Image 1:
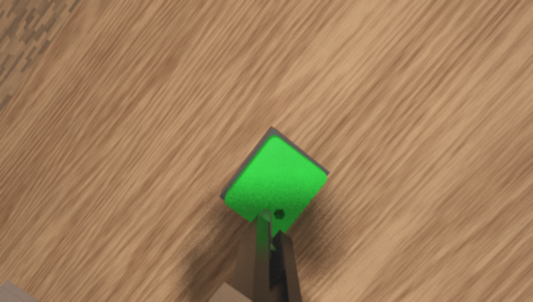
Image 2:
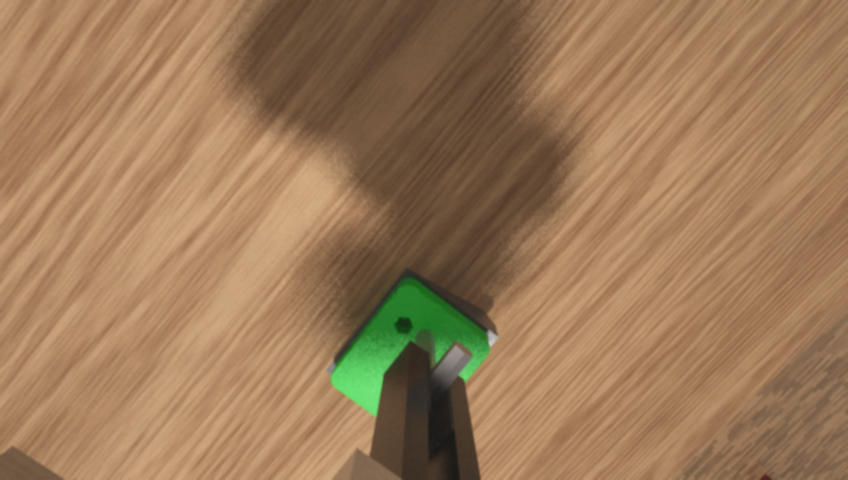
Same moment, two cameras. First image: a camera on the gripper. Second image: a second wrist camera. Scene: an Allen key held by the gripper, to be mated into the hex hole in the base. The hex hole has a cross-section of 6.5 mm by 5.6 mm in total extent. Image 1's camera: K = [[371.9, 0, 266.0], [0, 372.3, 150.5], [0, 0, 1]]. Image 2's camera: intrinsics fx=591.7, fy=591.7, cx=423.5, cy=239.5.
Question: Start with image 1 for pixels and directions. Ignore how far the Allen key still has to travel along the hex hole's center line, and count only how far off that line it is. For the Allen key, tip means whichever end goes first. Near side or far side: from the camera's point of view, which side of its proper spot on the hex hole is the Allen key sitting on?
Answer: Near side

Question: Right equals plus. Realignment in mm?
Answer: 7.0 mm
